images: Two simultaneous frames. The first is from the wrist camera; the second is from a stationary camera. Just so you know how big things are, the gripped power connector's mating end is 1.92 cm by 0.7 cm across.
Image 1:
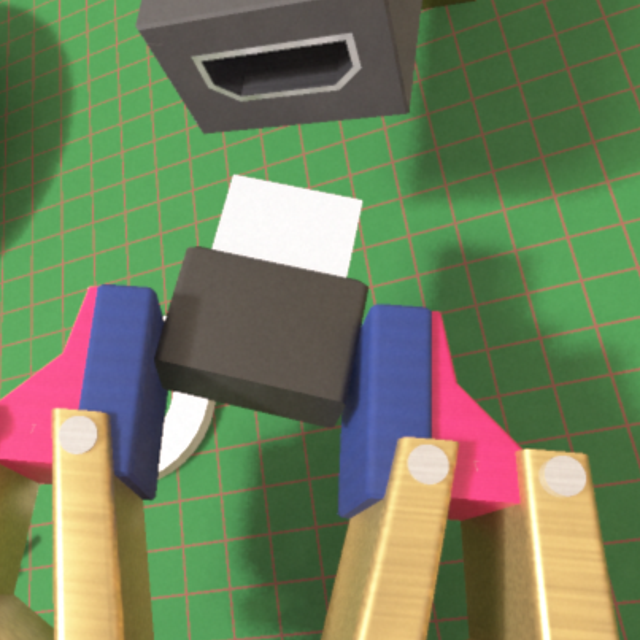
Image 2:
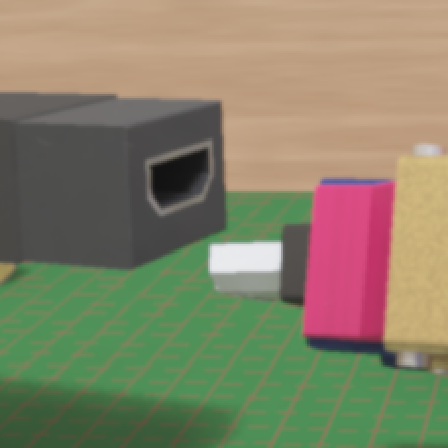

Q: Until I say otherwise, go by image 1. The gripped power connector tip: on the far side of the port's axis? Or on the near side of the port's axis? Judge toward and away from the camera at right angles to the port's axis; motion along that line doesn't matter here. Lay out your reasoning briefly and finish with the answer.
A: Image 1: tip at (295, 200), port at (278, 71)
Image 2: tip at (239, 275), port at (180, 178)
Let g be the gap along the axis, d the offset away from image 1's camera, and s the offset to the right in image 1
s ≈ 5.3 mm
In image 1 it looks 17.1 mm out along the axis: 0.77 g + 0.63 d - 0.02 s = 17.1
In image 2 it looks 15.2 mm across the axis (down is positive): 0.98 d + 0.18 s = 15.2
Solving: g = 10.5 mm, d = 14.5 mm
Final answer: far side

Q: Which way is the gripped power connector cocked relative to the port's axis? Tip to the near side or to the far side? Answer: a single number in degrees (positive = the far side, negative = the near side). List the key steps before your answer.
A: If it were straight, the gripped power connector would be seen about 60° from end-on
It's seen about 55° from end-on
Its rear end leans 60 - 55 = 5° to the near side, so its tip points to the far side
Final answer: 5

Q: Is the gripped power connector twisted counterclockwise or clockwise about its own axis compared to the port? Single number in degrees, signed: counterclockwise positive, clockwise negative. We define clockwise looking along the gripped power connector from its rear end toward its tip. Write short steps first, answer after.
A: Across its tip, its midline runs from (233, 188) to (358, 213)
Matched to the port, that would run from (237, 201) to (358, 199)
So it's rolled about 20° clockwise
Final answer: -20

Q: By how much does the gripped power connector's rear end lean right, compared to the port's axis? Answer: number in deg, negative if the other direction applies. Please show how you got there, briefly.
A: Tip at (295, 200)
30 mm back along its center line: (250, 381)
If it were straight, that would be at (265, 390)
The difference has a component of 17.0 px left
At about 7.23 px/mm, that's 17.0 / 7.23 = 2.4 mm
Its rear end leans asin(2.4 / 30) = 5° that way, so its tip points right
Final answer: -5
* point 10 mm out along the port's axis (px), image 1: (267, 135)
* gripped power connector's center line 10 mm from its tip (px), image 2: (293, 274)
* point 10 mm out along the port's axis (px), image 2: (234, 181)
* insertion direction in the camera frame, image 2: [-0.87, -0.03, 0.49]
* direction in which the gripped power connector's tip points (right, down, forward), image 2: [-0.84, 0.07, 0.54]
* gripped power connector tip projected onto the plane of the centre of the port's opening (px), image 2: (183, 270)
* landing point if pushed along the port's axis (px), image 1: (304, 140)

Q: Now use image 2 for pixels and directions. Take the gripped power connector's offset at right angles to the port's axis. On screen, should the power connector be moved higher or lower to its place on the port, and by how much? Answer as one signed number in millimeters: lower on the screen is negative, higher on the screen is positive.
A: +15.1 mm

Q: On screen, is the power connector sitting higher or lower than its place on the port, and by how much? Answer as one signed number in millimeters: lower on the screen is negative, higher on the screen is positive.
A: -15.1 mm
